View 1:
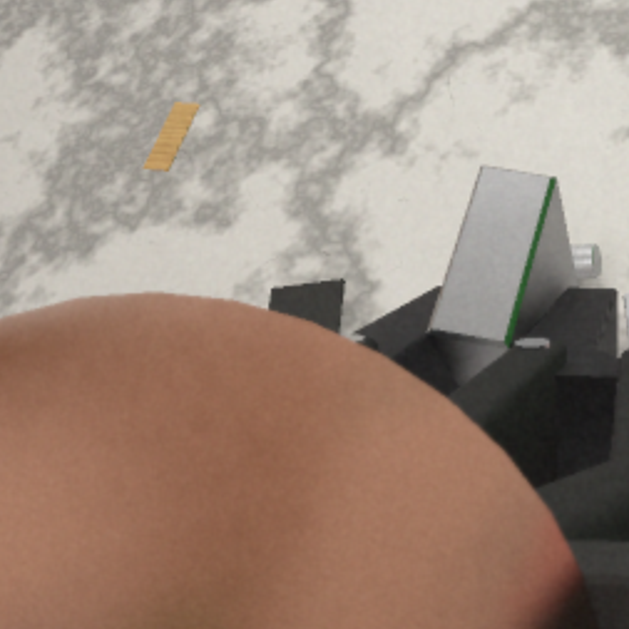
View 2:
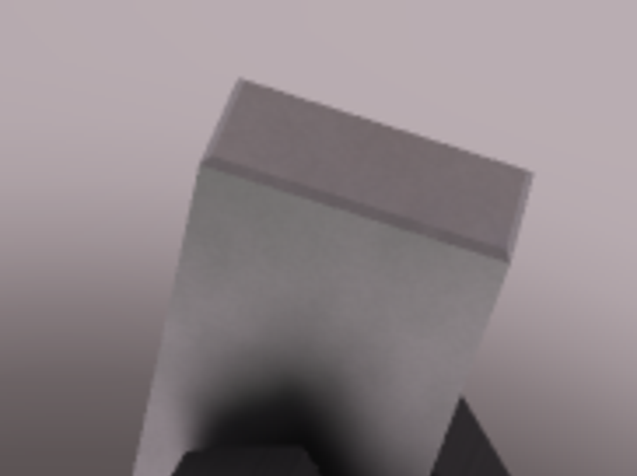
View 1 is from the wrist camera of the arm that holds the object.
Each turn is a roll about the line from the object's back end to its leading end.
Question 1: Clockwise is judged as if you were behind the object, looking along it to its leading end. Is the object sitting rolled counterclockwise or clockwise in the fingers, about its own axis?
clockwise

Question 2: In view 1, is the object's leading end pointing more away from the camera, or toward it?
away
